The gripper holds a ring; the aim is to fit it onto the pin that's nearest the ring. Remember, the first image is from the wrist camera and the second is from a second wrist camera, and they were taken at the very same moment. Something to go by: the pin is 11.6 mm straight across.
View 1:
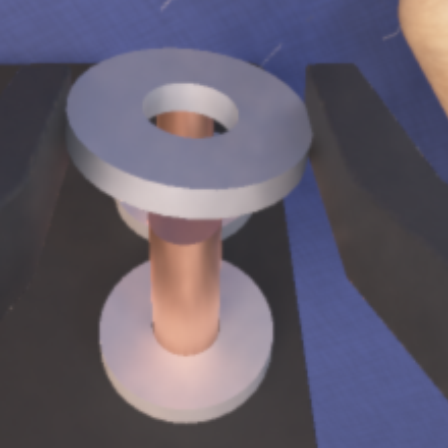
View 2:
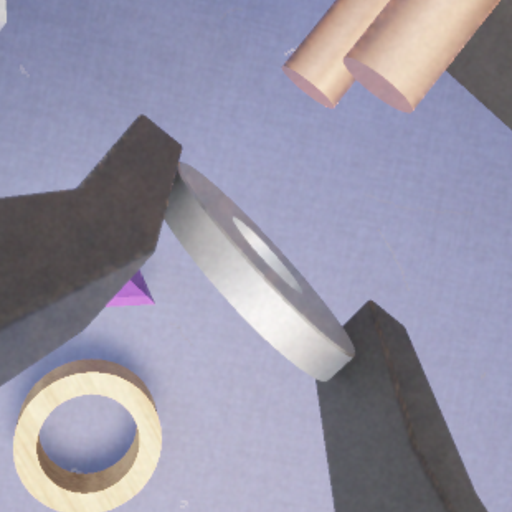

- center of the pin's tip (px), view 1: [184, 215]
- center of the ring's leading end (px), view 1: [186, 137]
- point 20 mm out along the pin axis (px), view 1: [183, 119]
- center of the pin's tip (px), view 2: [377, 85]
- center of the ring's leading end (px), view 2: [267, 254]
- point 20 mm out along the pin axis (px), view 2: [283, 203]
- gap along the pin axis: 26.4 mm
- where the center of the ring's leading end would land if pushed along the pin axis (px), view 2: [404, 81]
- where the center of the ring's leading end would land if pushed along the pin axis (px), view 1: [188, 271]

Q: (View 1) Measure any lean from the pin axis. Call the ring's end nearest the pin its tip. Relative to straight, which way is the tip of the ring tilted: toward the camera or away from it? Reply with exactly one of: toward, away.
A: toward

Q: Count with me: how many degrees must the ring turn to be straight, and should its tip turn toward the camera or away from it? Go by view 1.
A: 8 degrees, away from the camera.

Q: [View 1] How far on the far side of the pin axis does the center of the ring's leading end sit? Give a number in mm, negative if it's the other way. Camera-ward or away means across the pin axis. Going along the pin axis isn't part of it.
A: -10.4

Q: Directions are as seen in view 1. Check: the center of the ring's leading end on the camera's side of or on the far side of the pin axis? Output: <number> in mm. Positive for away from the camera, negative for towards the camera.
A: -10.4

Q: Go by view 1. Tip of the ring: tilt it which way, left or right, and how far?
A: 7° to the right

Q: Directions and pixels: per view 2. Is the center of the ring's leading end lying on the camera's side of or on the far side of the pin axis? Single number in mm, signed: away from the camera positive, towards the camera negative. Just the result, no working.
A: -10.1

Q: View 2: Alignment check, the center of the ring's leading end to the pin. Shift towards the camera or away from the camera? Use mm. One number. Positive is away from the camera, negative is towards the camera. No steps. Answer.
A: 10.1
